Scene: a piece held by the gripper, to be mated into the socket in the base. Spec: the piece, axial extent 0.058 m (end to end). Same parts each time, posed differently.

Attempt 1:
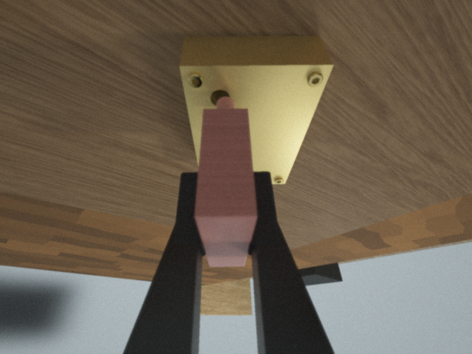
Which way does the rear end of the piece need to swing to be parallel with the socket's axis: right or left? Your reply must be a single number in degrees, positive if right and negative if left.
1
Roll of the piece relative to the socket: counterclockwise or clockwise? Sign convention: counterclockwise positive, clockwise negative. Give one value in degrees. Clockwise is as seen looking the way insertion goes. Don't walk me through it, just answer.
0
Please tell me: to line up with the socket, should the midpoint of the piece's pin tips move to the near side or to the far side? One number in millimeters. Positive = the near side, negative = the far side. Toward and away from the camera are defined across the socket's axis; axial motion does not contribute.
0.6
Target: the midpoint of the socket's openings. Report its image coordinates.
[221, 126]
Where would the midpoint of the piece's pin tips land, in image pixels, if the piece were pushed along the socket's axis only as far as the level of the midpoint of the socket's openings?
[225, 127]
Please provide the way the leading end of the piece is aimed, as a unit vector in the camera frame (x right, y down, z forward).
[-0.01, -0.83, 0.56]

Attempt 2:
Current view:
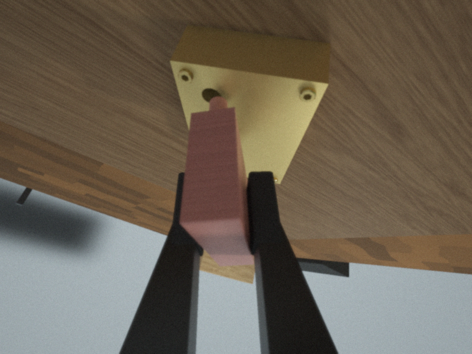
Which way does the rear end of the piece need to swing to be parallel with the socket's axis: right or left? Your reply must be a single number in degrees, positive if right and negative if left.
-12
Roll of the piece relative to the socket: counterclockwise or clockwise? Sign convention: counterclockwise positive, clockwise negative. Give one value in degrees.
9
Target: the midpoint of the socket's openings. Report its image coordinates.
[214, 121]
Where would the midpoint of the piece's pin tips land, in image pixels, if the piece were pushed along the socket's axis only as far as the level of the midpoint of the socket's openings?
[226, 124]
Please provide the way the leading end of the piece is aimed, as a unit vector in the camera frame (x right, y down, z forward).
[-0.02, -0.84, 0.54]
